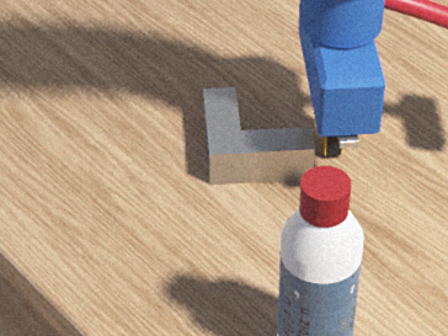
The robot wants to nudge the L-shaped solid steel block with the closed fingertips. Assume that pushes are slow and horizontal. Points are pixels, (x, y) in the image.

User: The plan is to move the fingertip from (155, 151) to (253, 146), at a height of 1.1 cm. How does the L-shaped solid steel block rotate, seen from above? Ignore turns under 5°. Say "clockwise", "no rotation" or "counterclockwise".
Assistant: no rotation
